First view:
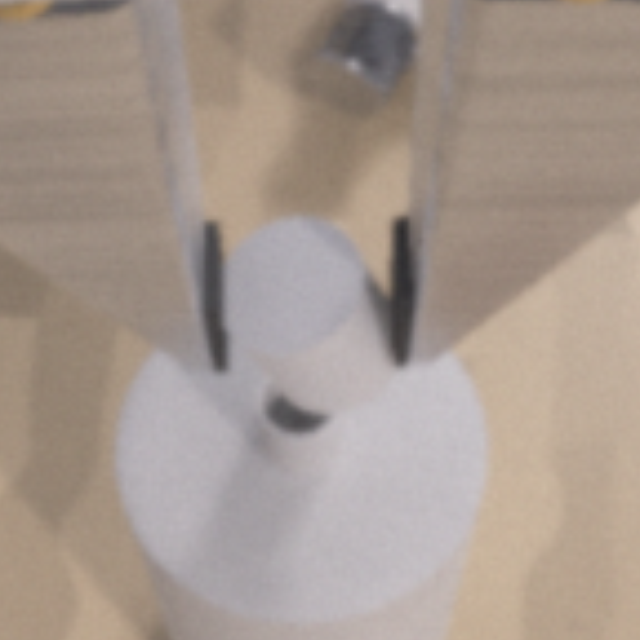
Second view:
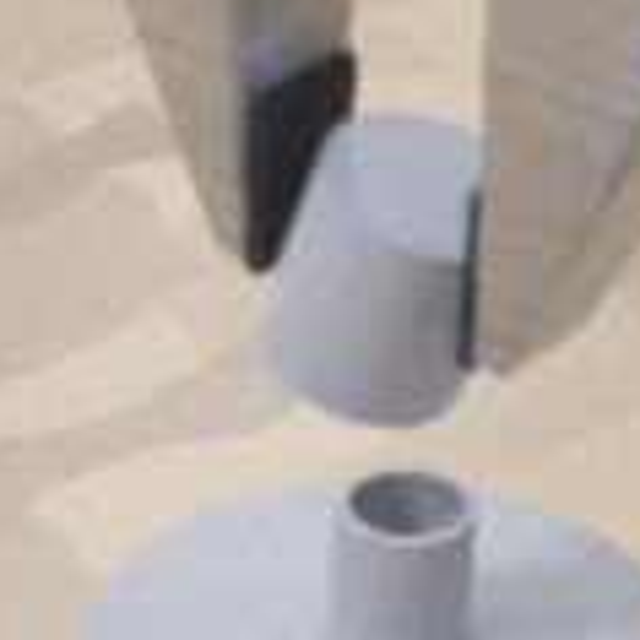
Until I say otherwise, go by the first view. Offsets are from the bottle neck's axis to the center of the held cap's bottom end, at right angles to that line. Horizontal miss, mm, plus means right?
4 mm
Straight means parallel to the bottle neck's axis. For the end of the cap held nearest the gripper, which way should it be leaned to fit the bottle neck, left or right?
right
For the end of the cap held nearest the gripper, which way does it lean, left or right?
left
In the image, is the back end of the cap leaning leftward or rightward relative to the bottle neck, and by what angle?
Leftward, 17°
